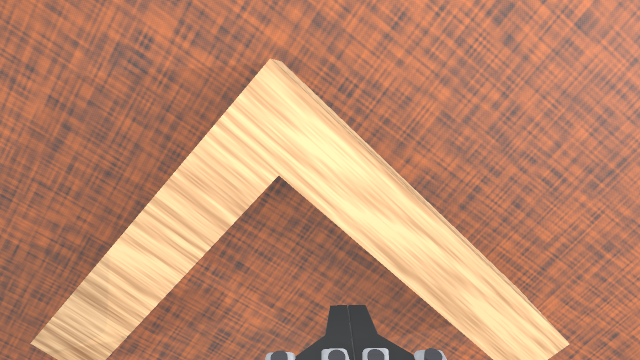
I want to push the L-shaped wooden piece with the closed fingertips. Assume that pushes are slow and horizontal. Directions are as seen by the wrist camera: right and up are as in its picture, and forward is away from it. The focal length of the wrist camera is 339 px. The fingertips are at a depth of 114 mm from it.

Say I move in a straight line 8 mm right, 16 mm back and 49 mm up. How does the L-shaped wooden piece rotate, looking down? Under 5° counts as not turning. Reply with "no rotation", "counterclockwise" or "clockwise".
counterclockwise
